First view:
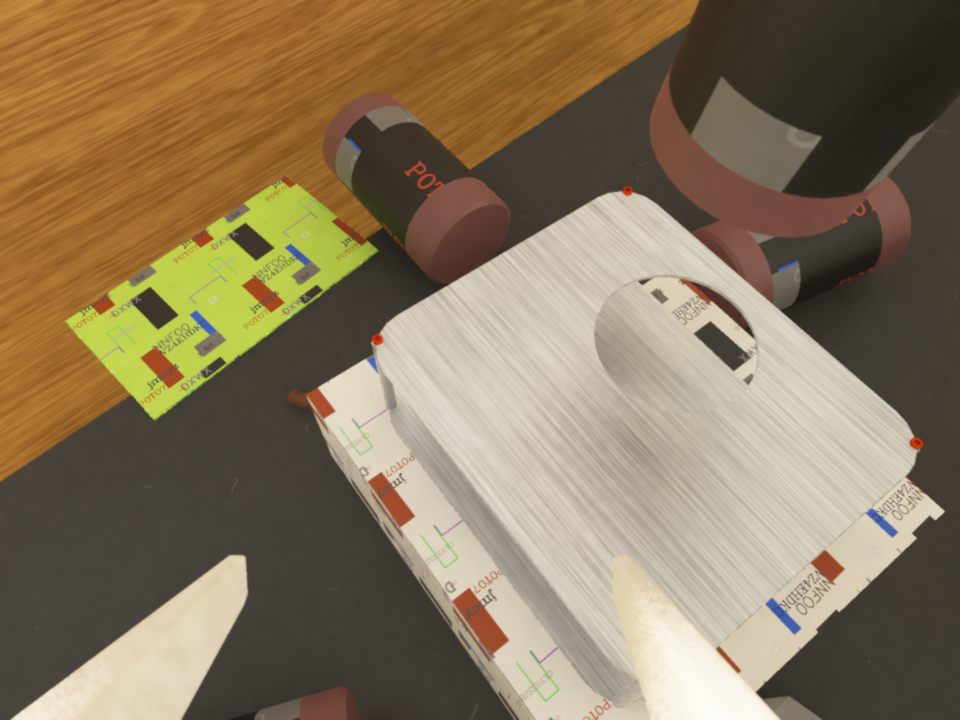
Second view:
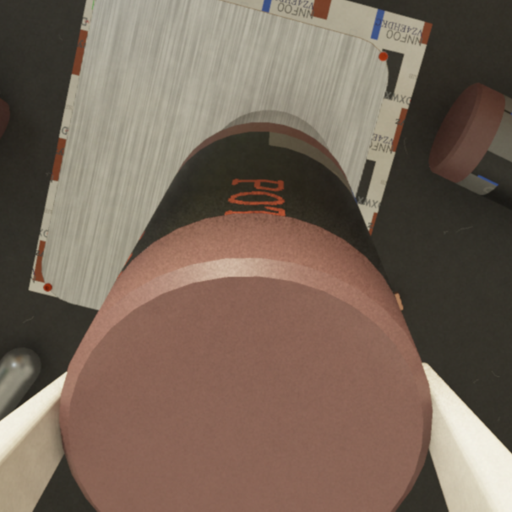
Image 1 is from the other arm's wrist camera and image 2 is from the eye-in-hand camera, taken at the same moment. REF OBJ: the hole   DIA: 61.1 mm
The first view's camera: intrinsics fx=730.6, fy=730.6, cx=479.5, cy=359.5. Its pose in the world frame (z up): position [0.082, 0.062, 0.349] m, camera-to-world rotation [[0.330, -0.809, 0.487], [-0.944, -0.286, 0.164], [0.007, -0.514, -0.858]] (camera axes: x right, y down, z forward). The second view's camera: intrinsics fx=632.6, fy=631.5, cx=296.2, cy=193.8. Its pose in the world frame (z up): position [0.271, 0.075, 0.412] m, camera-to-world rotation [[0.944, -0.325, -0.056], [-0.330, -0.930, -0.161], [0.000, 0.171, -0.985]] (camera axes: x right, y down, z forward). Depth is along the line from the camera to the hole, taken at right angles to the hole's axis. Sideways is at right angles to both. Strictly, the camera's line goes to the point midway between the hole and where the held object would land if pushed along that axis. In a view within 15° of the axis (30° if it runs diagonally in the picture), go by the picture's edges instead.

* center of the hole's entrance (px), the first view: (675, 340)
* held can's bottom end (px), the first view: (754, 152)
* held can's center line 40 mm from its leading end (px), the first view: (837, 23)
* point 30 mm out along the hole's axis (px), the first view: (696, 292)
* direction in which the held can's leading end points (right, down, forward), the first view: [-0.13, 0.46, 0.88]
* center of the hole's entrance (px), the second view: (269, 175)
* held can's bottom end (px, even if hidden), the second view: (261, 210)
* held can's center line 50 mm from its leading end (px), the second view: (257, 274)
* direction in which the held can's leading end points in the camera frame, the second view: [-0.03, -0.29, 0.96]
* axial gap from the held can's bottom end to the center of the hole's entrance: 90.5 mm
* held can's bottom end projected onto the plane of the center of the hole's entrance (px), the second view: (272, 172)
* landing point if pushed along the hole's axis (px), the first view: (674, 335)

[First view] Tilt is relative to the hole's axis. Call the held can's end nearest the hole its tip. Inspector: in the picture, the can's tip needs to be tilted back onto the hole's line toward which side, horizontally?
Right

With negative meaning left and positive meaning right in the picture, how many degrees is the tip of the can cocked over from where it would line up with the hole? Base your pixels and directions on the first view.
-7°

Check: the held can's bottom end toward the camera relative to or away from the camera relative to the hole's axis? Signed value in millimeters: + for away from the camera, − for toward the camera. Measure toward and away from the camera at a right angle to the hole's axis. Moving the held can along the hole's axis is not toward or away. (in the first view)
1.7

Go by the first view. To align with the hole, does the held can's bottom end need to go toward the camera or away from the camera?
toward

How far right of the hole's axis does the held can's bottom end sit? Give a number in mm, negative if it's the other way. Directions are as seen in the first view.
-1.0

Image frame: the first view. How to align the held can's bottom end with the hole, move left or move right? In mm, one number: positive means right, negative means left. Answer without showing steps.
1.0

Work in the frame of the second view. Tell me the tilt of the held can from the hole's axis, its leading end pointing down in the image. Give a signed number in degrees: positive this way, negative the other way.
-7

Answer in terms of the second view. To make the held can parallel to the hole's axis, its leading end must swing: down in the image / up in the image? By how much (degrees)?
down, 7°
